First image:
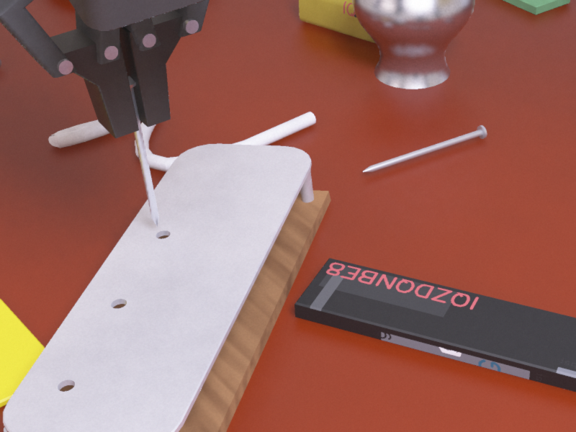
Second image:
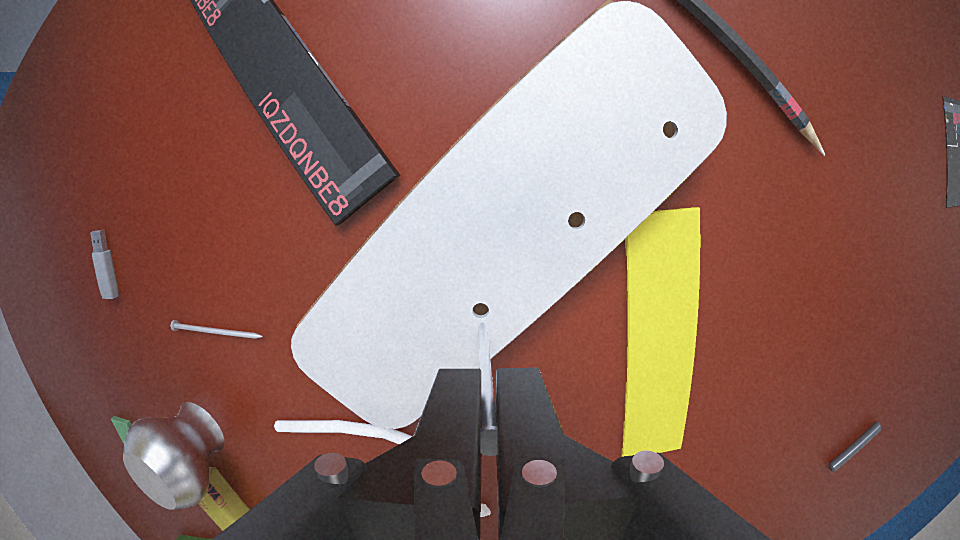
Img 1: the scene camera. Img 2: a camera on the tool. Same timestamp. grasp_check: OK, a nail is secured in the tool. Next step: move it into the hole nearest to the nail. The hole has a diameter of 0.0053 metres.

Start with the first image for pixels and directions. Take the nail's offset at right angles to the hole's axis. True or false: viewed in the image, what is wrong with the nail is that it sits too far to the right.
False
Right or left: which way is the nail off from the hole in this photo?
It's off to the left.
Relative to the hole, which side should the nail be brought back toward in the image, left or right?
Right
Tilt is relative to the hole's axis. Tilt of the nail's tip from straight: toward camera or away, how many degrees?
Away, 7°
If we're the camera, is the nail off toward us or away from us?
away from us
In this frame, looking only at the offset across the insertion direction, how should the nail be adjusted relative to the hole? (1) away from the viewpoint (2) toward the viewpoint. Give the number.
2
